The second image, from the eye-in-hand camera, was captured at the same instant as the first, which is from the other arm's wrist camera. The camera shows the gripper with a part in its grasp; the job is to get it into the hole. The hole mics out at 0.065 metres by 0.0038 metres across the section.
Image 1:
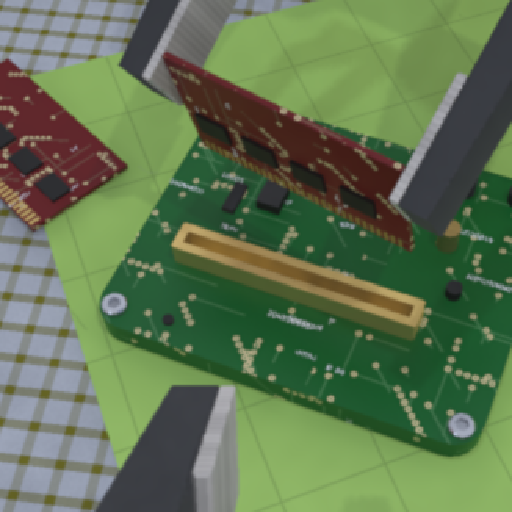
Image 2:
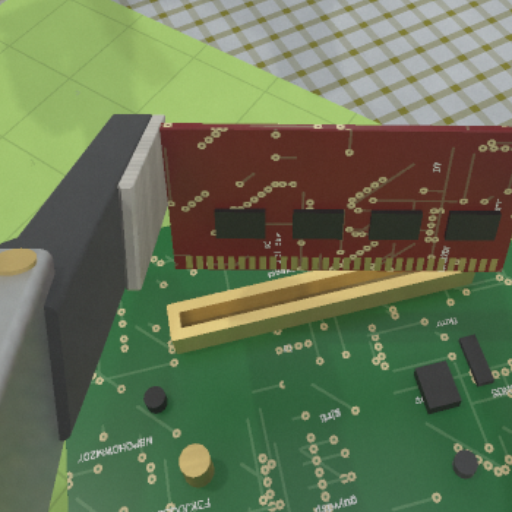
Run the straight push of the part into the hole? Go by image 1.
Not yet. Swing the part's top 9° right and 8° away from the camera, pivoting on its lower end. Twist it 13° counterclockwise, as seen from its top. Move the part 2.7 mm left and 7.8 mm towards the camera. Then slide it straight in.
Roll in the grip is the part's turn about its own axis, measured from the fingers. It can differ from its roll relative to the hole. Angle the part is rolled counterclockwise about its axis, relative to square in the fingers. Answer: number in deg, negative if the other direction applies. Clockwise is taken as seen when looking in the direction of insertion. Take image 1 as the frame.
0
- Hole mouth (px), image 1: x=296, y=273
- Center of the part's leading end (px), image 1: x=304, y=194
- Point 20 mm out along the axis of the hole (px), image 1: x=294, y=227
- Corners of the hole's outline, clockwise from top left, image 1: x=188, y=231, x=414, y=305, x=409, y=317, x=182, y=241
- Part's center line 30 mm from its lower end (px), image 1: x=281, y=122
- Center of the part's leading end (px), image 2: x=338, y=268
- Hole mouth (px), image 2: x=323, y=286
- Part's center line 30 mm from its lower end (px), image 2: x=348, y=150
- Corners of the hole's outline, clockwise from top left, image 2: x=178, y=312, x=457, y=247, x=463, y=261, x=181, y=328
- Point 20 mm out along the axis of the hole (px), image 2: x=323, y=240
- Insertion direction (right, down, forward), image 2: [0.04, 0.67, 0.74]
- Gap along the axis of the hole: 22.7 mm
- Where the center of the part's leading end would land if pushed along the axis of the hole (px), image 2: x=336, y=319
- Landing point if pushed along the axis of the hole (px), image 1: x=305, y=249
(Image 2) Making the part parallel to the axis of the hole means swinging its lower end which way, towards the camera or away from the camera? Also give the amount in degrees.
Away, 12°
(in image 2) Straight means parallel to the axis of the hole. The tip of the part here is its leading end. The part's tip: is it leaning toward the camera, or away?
toward
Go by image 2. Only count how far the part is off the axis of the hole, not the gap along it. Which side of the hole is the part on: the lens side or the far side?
the lens side
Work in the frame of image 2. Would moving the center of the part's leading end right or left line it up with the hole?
Left
